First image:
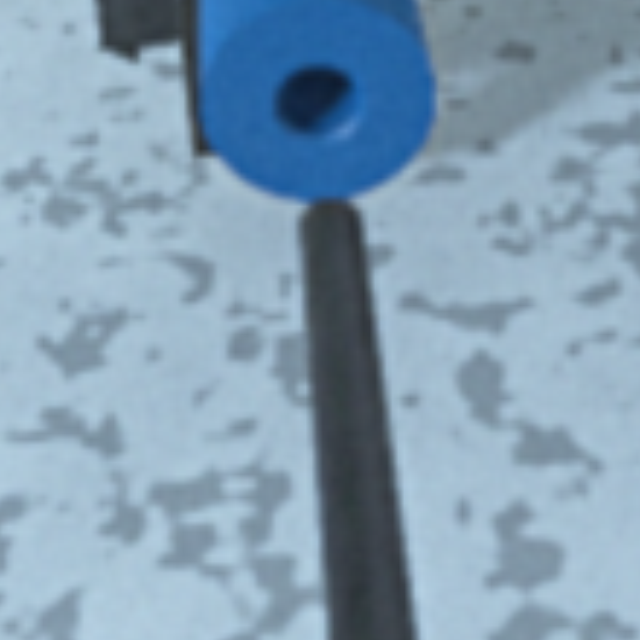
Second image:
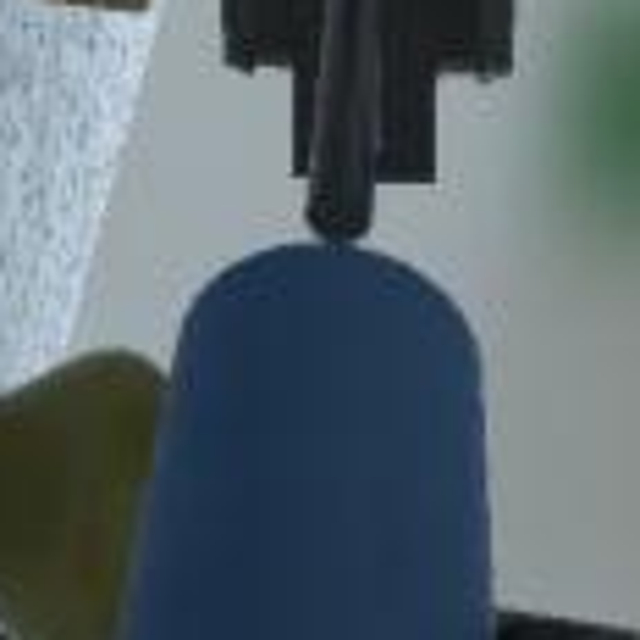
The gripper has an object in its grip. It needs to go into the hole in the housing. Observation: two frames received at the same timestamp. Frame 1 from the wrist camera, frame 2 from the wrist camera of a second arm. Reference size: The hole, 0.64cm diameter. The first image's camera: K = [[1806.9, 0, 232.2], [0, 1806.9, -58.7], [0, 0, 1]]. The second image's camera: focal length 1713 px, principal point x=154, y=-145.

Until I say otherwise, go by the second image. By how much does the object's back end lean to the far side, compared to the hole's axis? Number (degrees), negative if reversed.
0
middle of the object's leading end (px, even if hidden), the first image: x=330, y=221
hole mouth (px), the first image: x=318, y=104
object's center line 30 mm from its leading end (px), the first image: x=362, y=532
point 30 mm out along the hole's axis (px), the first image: x=343, y=347
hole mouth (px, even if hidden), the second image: x=327, y=371
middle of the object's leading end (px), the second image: x=338, y=219
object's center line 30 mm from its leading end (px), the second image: x=353, y=17
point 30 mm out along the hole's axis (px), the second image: x=346, y=115
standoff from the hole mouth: 16.1 mm
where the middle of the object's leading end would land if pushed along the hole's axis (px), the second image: x=327, y=371
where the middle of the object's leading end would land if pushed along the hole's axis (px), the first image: x=318, y=104
